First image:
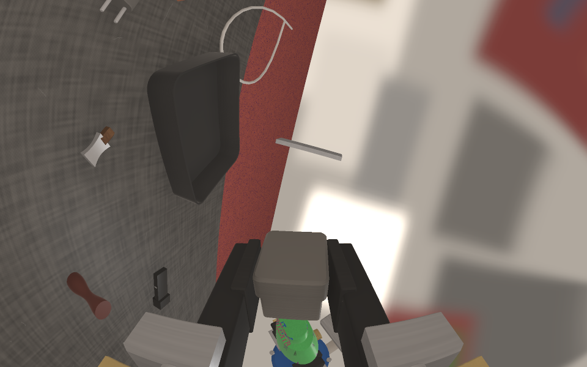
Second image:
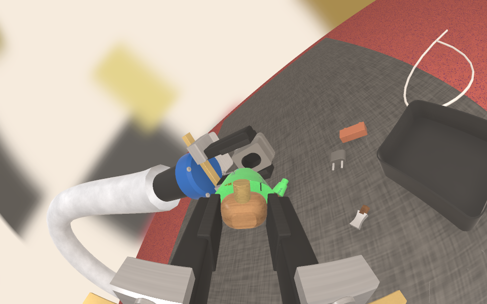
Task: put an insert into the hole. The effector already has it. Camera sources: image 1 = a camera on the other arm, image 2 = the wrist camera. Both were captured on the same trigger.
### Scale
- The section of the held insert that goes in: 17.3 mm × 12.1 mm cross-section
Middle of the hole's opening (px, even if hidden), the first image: [294, 293]
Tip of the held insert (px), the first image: [292, 323]
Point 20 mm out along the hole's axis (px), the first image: [294, 318]
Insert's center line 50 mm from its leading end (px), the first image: [297, 343]
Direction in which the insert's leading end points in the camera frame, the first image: [-0.06, -0.80, -0.60]
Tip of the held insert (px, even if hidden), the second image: [243, 175]
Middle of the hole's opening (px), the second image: [251, 160]
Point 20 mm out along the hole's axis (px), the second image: [246, 172]
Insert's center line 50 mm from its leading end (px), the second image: [244, 210]
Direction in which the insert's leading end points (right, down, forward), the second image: [0.00, -0.25, 0.97]
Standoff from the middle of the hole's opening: 20 mm
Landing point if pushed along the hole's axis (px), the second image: [248, 163]
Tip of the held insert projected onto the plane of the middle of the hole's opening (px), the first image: [291, 299]

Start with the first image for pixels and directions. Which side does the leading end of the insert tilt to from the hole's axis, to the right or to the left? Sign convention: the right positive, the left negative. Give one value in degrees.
-3

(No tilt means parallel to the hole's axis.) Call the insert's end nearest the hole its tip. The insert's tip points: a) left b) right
a

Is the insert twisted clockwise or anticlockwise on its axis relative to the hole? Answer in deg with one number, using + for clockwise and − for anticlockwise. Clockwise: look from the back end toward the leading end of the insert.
30

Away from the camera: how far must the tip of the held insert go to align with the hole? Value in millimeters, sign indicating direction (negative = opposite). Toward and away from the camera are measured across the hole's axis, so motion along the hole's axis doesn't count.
3

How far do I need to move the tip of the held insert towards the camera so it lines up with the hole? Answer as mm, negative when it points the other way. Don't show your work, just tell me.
-3

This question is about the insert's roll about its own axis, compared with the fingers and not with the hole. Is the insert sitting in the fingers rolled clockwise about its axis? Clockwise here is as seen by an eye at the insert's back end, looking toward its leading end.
No

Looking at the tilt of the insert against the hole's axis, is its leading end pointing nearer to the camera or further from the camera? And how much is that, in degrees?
Nearer, 16°

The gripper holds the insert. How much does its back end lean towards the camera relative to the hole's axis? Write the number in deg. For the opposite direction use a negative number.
-16
